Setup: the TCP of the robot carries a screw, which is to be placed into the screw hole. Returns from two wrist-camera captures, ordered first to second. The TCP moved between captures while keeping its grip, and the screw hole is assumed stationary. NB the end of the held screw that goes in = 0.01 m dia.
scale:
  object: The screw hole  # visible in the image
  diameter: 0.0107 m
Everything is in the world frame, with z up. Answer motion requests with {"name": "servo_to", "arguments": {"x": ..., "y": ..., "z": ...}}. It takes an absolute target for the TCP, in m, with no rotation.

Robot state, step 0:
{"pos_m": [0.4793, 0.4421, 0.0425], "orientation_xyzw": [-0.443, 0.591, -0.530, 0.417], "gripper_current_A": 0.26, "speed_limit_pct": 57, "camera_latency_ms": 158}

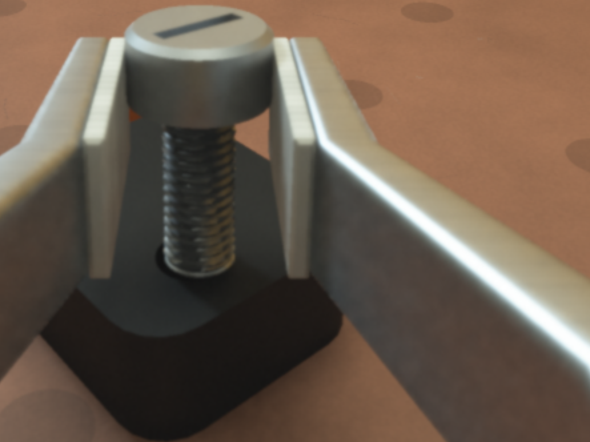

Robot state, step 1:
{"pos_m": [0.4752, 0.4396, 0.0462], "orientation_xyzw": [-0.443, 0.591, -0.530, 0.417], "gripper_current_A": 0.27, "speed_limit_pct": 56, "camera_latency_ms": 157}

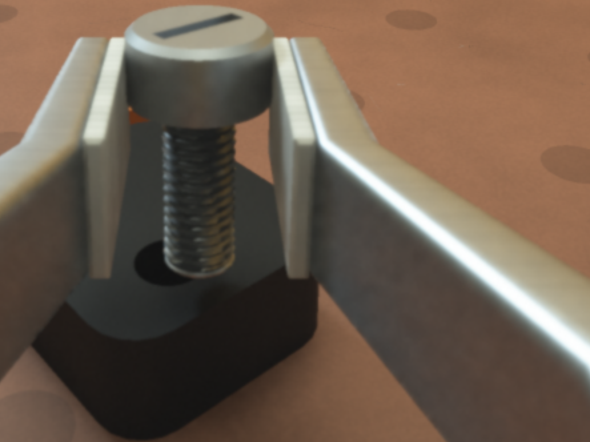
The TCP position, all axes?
[0.4752, 0.4396, 0.0462]
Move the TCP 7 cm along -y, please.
{"name": "servo_to", "arguments": {"x": 0.4752, "y": 0.3696, "z": 0.0462}}
